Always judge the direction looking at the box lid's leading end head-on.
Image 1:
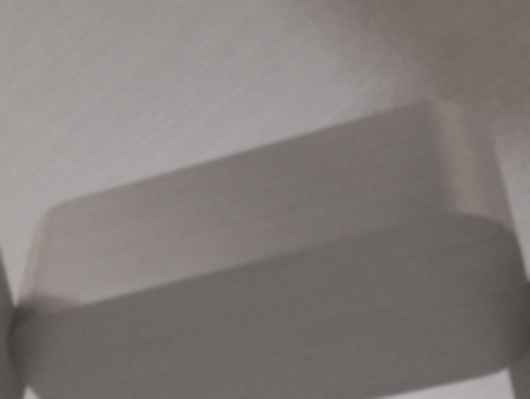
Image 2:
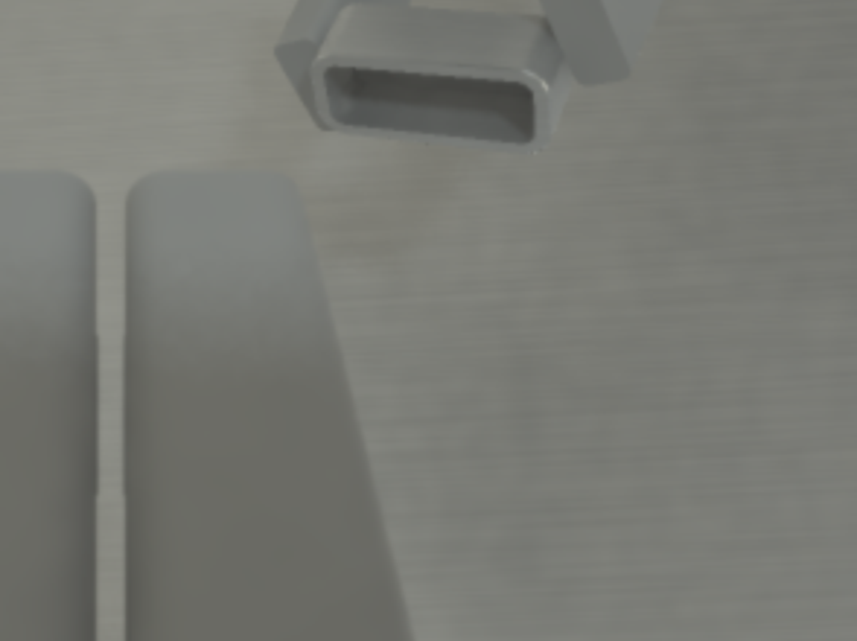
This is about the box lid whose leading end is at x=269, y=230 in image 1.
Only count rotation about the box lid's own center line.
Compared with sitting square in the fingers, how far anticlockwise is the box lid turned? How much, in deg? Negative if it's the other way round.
-19
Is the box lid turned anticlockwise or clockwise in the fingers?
clockwise
